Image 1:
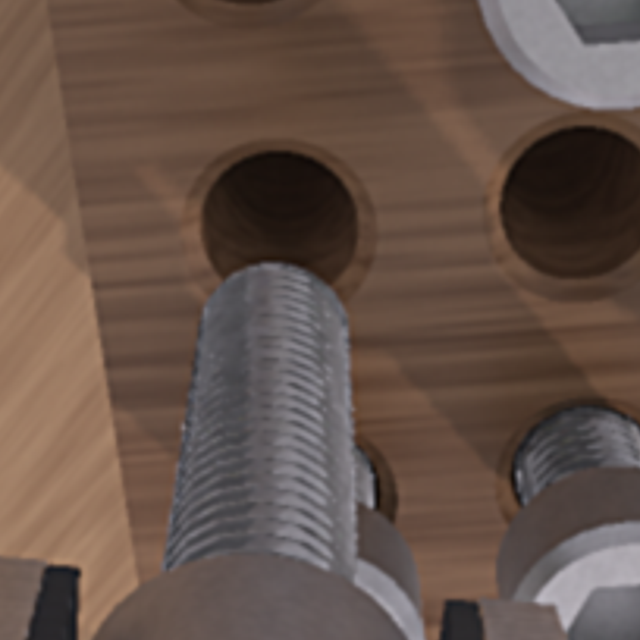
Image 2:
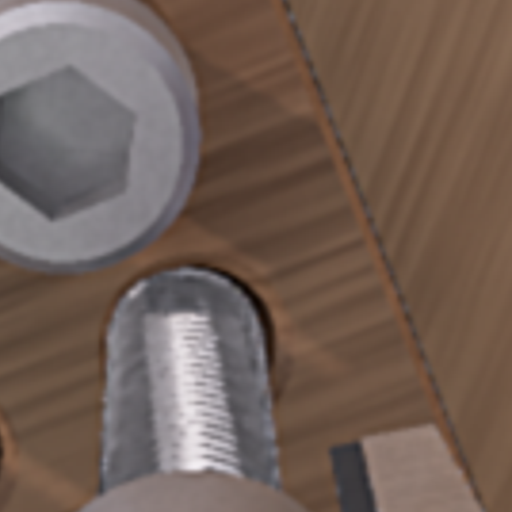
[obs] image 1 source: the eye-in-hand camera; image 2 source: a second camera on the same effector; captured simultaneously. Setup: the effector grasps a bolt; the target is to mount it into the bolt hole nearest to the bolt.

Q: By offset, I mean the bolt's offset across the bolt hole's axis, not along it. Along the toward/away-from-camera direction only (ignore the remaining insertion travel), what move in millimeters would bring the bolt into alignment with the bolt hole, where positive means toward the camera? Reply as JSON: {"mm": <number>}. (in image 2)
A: {"mm": -5.5}
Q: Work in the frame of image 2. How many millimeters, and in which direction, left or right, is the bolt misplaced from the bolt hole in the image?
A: 1.2 mm, left
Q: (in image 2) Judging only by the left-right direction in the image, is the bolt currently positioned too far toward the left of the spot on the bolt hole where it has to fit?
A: Yes
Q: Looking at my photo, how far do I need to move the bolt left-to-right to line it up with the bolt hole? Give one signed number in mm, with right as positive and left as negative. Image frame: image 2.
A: +1.2 mm
